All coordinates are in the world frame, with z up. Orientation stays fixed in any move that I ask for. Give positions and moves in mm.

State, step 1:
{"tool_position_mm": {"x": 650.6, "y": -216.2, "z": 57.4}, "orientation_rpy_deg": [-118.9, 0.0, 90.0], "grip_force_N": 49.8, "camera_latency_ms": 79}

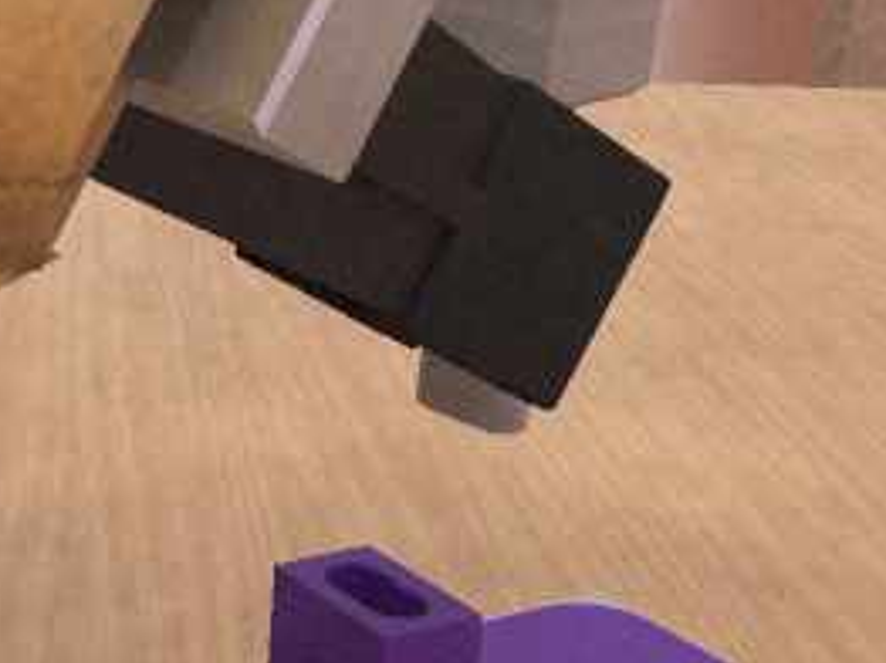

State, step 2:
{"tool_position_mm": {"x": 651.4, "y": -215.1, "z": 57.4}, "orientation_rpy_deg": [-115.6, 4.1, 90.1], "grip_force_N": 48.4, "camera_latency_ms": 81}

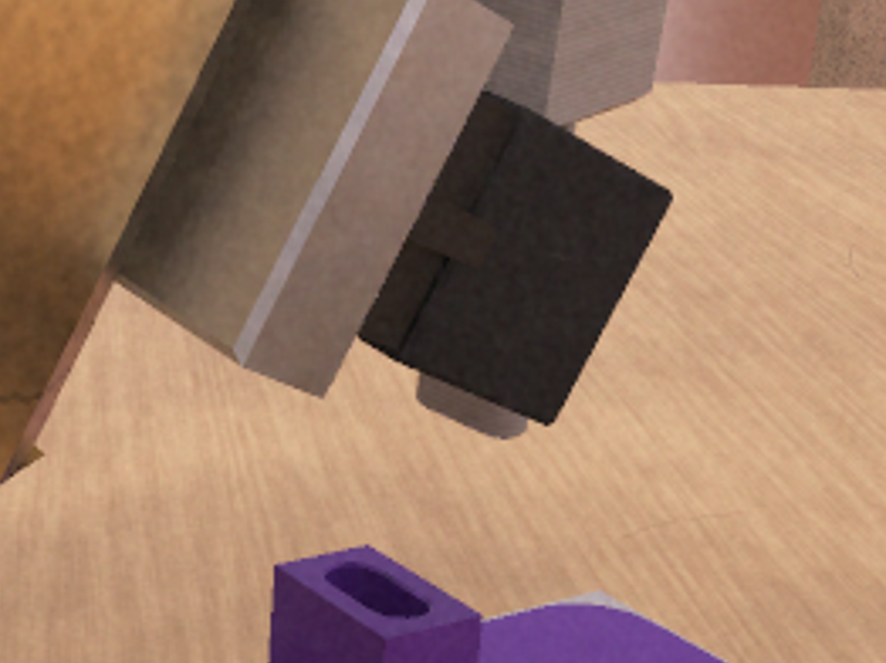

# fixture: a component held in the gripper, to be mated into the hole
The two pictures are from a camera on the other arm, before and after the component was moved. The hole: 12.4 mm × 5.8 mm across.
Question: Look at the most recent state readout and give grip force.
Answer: 48.4 N
